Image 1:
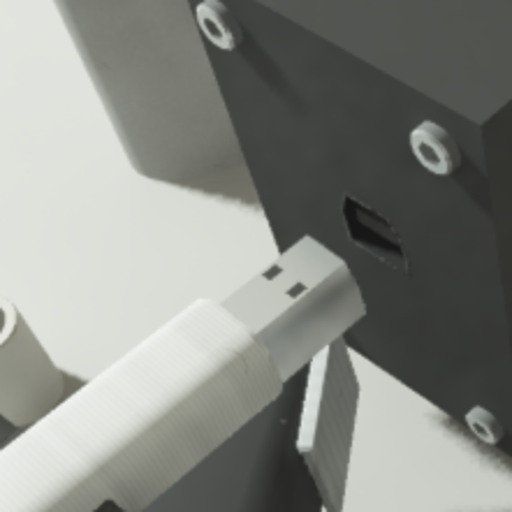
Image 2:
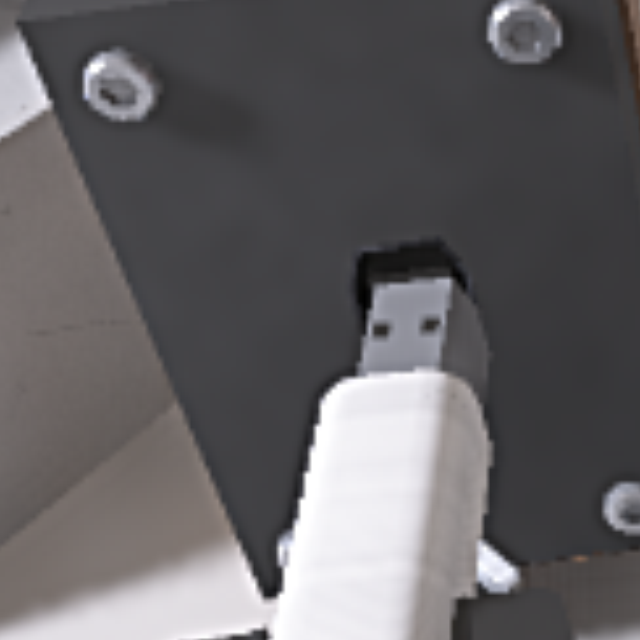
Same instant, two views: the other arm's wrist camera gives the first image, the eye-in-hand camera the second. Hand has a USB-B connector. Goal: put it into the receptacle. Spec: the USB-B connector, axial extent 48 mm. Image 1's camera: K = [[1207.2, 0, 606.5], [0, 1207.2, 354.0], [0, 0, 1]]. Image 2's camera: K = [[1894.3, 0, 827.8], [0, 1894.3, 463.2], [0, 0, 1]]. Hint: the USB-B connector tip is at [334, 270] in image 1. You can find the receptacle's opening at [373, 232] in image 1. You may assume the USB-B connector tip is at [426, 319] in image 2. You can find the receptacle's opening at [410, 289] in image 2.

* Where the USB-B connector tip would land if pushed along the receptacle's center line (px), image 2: [431, 261]
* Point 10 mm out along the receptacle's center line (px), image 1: [306, 290]

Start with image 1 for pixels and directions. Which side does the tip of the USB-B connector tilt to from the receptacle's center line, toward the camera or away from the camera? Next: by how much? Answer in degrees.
Toward, 2°
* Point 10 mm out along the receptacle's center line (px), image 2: [402, 369]

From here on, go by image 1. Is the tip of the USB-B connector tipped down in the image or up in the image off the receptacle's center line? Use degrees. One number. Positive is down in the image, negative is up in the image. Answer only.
+2

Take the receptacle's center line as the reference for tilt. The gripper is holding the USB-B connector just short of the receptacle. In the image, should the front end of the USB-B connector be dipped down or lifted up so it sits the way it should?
up
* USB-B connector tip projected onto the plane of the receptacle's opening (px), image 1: [384, 227]
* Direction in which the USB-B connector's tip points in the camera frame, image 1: [0.64, -0.63, 0.44]
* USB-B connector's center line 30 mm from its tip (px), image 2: [377, 613]

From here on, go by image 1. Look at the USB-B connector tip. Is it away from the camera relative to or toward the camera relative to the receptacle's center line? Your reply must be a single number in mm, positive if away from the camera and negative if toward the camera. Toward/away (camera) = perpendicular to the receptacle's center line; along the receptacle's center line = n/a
-3.1

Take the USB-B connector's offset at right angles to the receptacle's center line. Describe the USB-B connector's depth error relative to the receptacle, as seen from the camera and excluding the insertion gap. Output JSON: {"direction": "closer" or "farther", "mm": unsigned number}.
{"direction": "closer", "mm": 3.1}
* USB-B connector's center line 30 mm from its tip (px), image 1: [92, 465]
